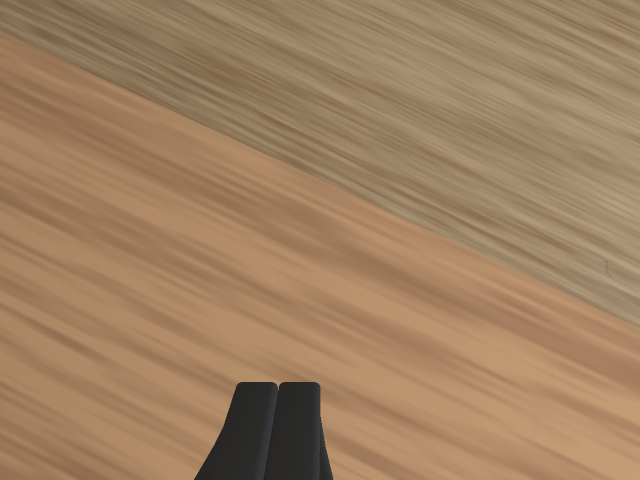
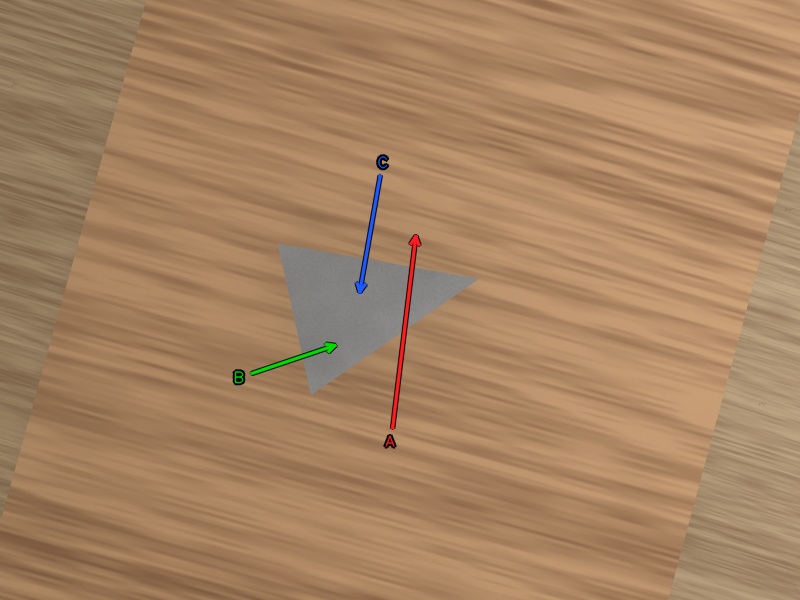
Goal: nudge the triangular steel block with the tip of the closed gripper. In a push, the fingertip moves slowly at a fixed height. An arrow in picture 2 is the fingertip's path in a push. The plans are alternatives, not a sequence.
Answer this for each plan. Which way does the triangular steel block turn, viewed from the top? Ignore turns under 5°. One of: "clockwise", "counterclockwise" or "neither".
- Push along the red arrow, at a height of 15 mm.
counterclockwise
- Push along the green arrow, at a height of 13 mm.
counterclockwise
